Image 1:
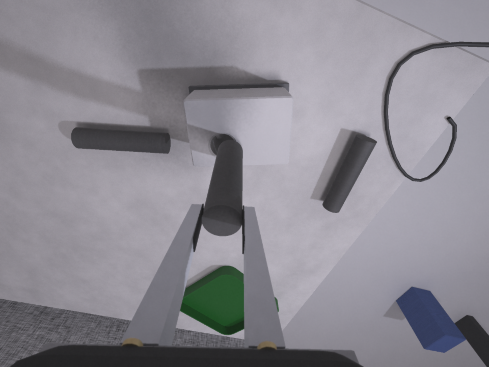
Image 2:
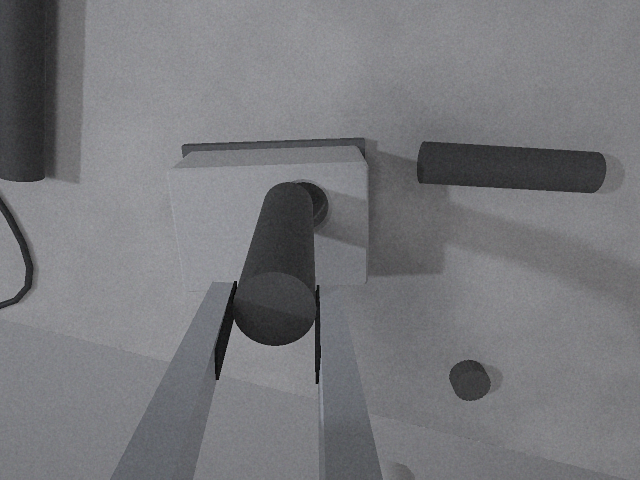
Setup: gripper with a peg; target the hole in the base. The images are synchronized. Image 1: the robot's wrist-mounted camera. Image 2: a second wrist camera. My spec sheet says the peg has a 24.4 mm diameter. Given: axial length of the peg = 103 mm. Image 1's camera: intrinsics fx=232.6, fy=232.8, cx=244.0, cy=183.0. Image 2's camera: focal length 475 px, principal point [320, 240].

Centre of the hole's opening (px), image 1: [222, 146]
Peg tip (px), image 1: [230, 151]
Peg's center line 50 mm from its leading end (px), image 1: [227, 177]
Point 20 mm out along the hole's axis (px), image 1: [221, 155]
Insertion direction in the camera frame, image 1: [0.00, -0.52, 0.85]
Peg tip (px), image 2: [288, 206]
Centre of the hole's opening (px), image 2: [303, 207]
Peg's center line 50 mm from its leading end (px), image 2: [283, 243]
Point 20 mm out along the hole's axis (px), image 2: [303, 220]
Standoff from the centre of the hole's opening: 6 mm
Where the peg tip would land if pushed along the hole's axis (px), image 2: [288, 202]
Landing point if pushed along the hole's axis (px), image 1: [230, 149]

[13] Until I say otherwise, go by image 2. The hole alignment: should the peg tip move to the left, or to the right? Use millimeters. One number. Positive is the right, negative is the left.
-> 8

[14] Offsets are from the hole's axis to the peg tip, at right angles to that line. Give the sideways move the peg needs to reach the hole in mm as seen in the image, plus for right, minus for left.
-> +8 mm

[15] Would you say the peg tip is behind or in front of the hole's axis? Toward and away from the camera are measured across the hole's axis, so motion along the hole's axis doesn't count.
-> In front

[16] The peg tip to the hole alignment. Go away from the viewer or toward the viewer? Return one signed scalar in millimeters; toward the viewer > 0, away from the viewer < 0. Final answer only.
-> -2
